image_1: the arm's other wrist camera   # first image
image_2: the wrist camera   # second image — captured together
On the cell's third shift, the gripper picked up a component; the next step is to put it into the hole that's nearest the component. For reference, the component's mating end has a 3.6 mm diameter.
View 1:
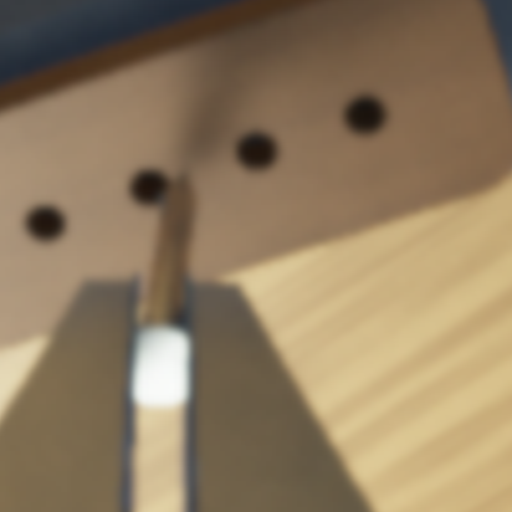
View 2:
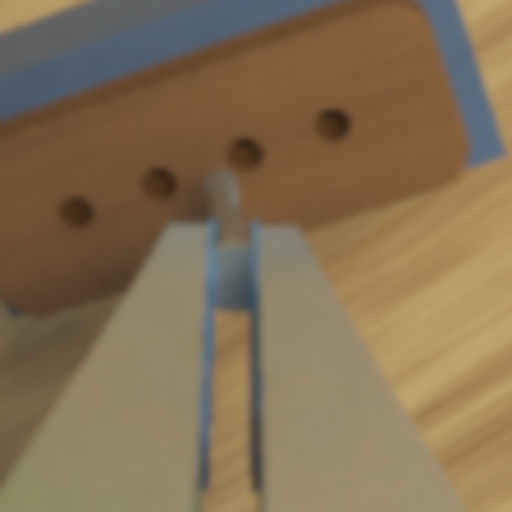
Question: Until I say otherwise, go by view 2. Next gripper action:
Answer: Swing the component's tail end 4.2 deg to the left and 5.6 deg further from the camera, pivoting on its tip. Move the component 0.34 cm to the right and 0.19 cm nearer to the camera. Then slide it straight in.
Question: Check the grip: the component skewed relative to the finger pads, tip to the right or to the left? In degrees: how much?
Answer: left, 4.2 deg
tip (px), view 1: x=184, y=172
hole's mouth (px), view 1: x=150, y=187
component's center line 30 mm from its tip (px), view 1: x=160, y=344
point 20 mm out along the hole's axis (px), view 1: x=147, y=280
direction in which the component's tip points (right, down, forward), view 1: [0.08, -0.59, 0.80]
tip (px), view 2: x=217, y=168
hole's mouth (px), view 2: x=245, y=154
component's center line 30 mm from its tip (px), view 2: x=233, y=266
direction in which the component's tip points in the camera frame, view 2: [-0.06, -0.43, 0.90]
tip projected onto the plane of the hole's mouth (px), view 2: x=217, y=167
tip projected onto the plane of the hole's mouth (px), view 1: x=184, y=171
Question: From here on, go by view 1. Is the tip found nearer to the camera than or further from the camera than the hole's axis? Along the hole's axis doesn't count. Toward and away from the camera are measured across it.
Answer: nearer
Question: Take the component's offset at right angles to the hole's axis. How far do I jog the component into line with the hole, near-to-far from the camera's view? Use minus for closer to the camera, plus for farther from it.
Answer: +1.8 mm
